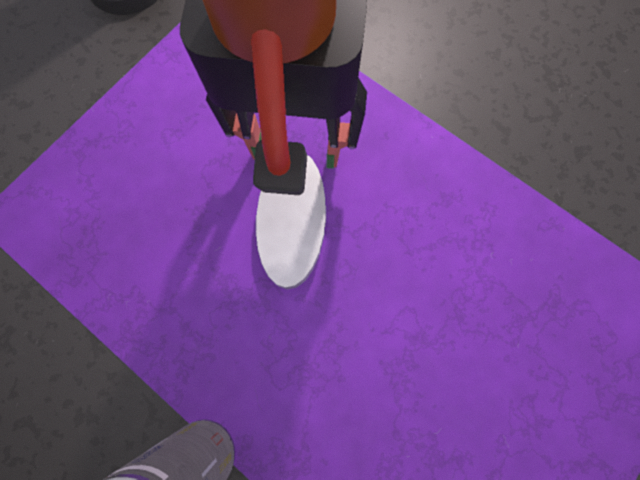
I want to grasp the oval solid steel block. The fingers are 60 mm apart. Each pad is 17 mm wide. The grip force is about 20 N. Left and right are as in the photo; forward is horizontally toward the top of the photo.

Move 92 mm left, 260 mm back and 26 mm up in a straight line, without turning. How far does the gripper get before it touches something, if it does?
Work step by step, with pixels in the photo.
Path of the gripper's tip: (295, 155) to (160, 471)
Height above the table: 5 mm to 31 mm
After 16 mm, a finger hits the oval solid steel block at (320, 178).
Answer: About 16 mm
